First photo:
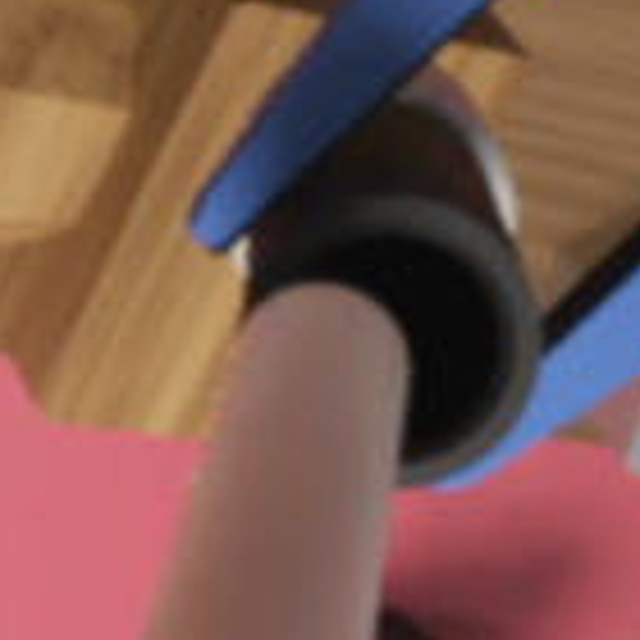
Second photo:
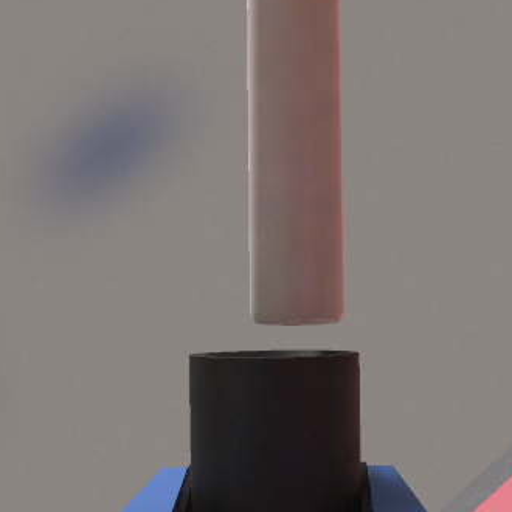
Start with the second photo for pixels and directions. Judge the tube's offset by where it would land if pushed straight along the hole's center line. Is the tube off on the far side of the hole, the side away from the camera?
Yes
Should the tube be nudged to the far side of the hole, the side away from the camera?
No
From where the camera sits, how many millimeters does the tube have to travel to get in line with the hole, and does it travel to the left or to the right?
2.7 mm, to the left
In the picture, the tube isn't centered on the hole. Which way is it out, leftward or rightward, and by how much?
Rightward, 2.7 mm
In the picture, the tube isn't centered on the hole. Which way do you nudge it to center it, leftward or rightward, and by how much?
Leftward, 2.7 mm
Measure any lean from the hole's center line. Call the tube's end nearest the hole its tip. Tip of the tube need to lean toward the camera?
No
